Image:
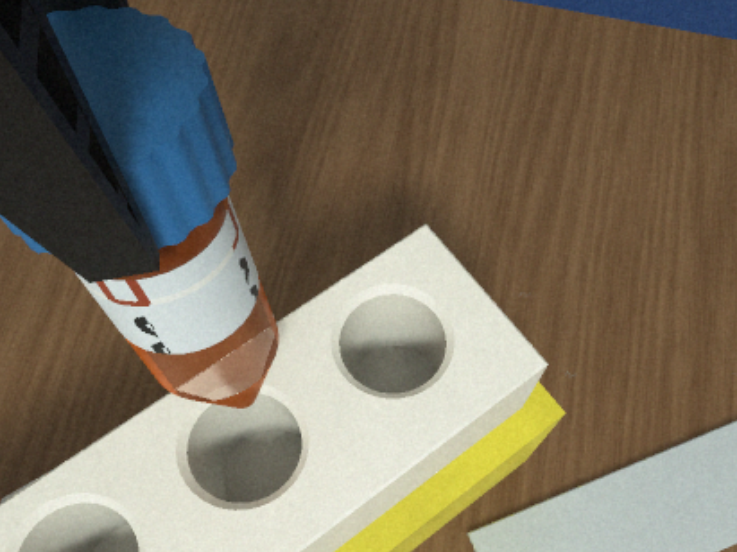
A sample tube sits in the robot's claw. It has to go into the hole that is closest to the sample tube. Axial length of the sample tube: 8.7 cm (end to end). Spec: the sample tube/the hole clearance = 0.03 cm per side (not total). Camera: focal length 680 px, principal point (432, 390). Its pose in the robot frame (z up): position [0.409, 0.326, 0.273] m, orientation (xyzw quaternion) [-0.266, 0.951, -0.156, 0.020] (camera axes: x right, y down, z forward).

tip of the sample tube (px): (242, 396)
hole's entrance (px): (242, 444)
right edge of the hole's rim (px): (300, 444)
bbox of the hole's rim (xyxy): [184, 389, 300, 501]
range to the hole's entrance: 17.1 cm
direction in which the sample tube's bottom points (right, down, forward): [0.00, 0.46, 0.89]
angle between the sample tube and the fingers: 0°
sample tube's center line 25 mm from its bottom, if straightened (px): (216, 359)
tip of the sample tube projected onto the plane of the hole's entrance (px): (245, 400)
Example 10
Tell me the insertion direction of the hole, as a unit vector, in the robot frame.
[0.00, 0.00, -1.00]
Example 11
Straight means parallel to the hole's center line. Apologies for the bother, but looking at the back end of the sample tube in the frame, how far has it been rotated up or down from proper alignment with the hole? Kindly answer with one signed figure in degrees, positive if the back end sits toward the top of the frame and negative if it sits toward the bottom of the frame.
+9°
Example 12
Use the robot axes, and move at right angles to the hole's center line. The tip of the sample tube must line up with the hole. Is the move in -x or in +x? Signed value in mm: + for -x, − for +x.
5.9
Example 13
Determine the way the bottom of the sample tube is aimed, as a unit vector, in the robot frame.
[-0.12, 0.12, -0.99]
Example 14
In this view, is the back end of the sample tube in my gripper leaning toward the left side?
Yes
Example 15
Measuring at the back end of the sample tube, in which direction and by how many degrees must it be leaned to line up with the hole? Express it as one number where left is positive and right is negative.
-3°
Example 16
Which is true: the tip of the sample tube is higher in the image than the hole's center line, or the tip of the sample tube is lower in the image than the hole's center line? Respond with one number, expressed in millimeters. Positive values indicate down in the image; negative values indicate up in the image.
-11.1
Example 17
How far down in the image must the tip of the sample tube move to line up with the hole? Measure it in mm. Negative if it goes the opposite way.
11.1
